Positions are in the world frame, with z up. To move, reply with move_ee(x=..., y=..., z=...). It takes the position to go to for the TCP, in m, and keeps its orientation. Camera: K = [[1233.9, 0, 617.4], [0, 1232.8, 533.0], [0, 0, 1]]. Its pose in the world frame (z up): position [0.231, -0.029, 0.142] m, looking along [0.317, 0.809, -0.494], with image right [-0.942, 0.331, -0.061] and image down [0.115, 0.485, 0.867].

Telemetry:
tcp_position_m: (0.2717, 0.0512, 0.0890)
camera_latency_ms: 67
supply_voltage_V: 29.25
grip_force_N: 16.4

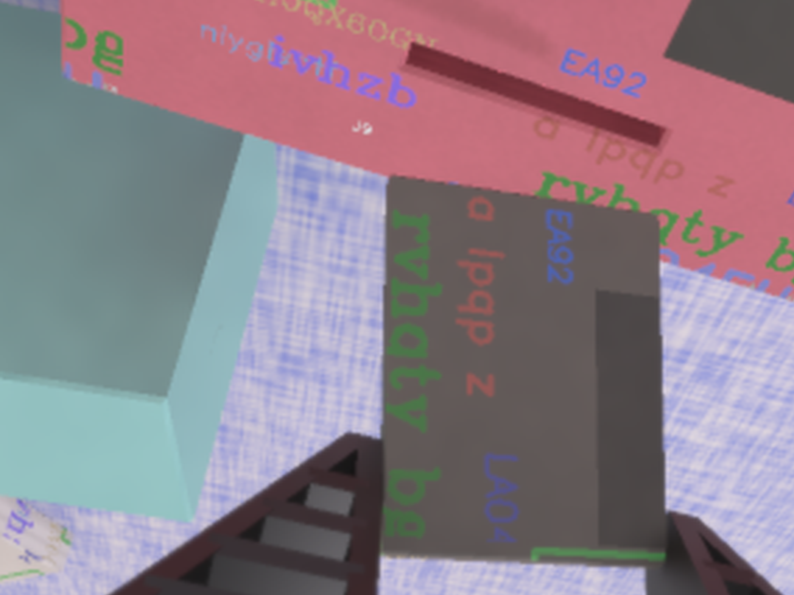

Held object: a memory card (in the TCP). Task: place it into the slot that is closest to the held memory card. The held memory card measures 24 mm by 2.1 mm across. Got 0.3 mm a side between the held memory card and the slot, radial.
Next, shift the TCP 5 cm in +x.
move_ee(x=0.3217, y=0.0512, z=0.0890)

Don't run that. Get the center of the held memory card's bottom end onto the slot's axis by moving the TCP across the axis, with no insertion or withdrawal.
move_ee(x=0.2718, y=0.0512, z=0.0890)
